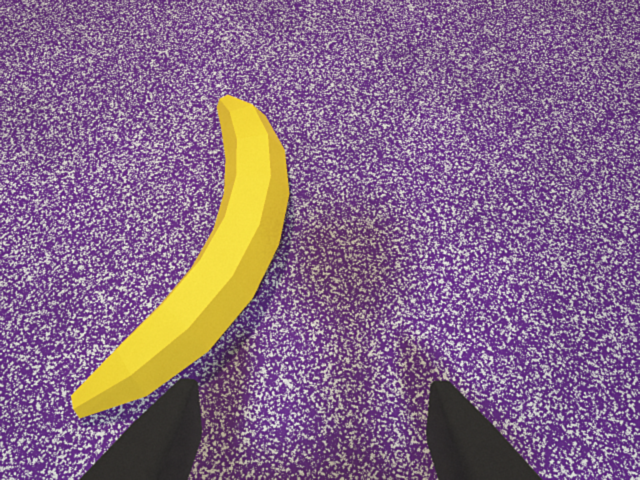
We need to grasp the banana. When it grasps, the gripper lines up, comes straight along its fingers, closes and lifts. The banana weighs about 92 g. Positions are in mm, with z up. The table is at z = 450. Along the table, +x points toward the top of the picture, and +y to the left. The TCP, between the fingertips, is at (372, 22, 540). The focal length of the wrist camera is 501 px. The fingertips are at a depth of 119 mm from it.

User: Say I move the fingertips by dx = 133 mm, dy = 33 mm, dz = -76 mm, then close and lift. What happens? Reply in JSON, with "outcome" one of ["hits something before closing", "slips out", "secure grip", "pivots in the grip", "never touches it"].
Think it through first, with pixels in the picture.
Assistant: Open fingertips: (197, 167) and (305, 168)
Their height above the table: 14 mm
Way in: clear.
The fingers overlap it by 31 mm from their tips.
Width at the pads: 32 mm
Once gripped, the pads press on it about 10° from head-on.
Weight: about 92 g
Center of mass: (225, 233)
The pads can hold that.
Answer: {"outcome": "secure grip"}
